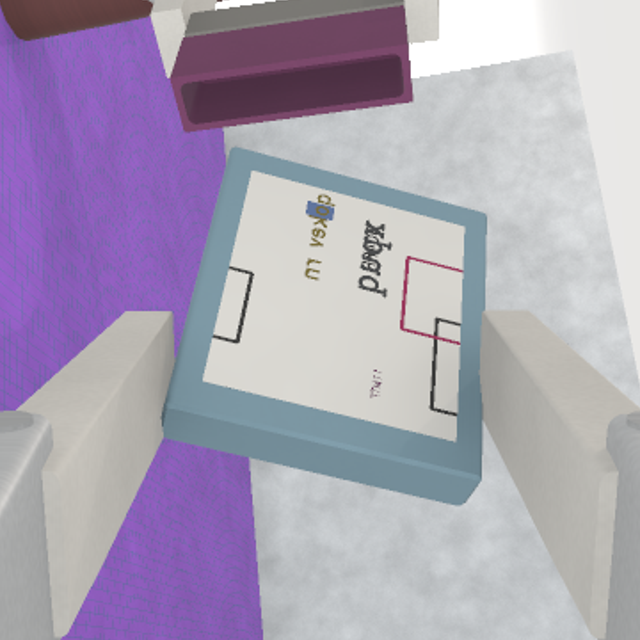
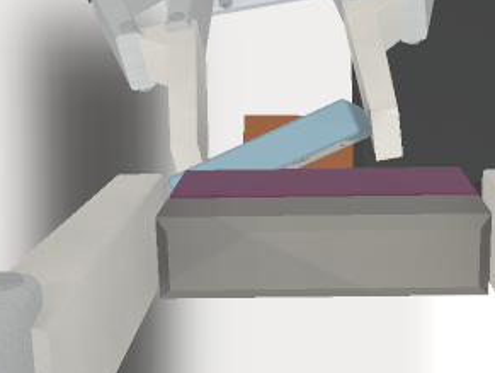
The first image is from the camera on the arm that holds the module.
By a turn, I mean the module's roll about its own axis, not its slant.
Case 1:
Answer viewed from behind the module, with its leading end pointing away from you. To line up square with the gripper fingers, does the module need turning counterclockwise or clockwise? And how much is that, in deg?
counterclockwise, 14 degrees

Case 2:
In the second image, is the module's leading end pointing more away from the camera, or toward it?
toward
